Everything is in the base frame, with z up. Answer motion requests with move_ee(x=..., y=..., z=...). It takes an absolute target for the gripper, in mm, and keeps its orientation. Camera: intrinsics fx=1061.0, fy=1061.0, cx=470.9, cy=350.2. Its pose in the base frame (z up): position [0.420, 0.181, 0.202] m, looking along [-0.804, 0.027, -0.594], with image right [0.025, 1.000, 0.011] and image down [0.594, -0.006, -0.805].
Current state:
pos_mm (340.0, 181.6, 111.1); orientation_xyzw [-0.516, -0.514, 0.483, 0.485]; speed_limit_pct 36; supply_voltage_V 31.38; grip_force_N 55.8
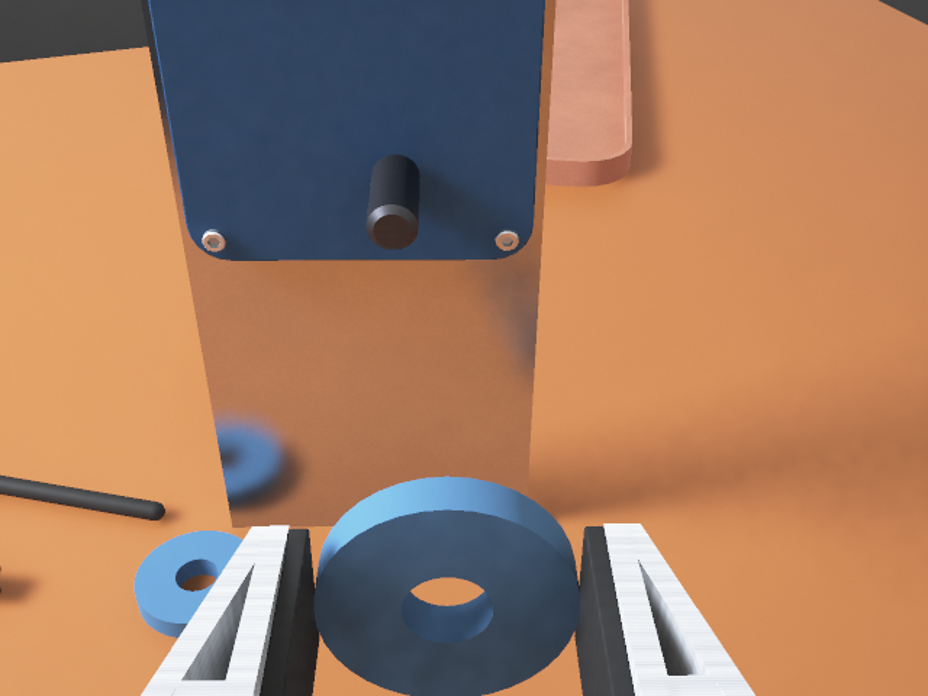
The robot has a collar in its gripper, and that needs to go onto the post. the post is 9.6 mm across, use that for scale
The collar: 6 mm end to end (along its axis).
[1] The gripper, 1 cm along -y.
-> move_ee(x=340.0, y=171.6, z=111.1)

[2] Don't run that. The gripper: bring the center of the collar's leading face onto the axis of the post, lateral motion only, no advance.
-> move_ee(x=340.0, y=172.1, z=106.2)

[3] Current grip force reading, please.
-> 55.8 N
